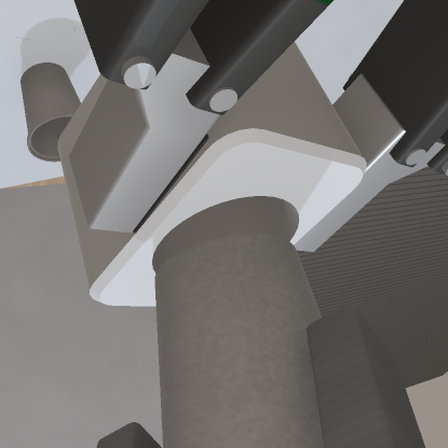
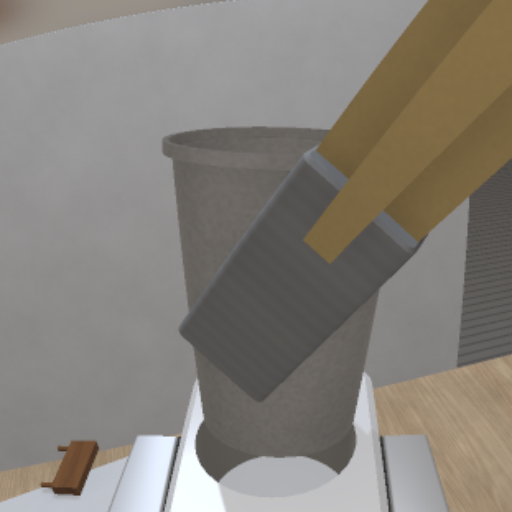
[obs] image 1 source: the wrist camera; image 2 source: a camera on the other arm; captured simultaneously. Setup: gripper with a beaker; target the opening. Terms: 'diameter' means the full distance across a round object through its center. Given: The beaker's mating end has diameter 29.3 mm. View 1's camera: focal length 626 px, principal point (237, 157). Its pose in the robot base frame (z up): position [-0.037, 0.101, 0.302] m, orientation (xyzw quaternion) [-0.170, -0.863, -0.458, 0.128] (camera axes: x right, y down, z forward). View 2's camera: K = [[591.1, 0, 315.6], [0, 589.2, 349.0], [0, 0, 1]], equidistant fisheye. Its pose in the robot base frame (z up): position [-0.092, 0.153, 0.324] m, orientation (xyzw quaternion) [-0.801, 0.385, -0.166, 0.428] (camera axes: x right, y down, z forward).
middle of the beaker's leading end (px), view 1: (226, 268)
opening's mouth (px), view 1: (227, 244)
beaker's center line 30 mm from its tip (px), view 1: (258, 422)
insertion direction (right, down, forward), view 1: [-0.33, -0.75, 0.58]
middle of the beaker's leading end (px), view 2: (278, 412)
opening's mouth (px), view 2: (275, 436)
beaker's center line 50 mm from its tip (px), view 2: (287, 150)
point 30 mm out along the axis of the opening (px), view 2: (267, 305)
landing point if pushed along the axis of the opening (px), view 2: (279, 430)
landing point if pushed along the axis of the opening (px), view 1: (219, 249)
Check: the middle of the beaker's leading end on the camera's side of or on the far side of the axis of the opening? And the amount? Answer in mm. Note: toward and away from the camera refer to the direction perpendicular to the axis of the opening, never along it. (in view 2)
far side, 1.9 mm
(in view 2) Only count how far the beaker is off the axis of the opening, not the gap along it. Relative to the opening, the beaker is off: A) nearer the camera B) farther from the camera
B
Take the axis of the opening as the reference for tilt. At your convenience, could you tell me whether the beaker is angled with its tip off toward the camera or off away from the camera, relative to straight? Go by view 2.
Toward
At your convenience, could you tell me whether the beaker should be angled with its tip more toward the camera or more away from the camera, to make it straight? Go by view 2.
Away
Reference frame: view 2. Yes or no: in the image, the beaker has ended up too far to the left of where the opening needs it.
No
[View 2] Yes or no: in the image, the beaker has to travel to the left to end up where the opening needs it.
Yes
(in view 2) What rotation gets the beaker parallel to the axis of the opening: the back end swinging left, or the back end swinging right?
left
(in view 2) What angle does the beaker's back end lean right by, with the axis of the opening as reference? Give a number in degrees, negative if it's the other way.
4.1
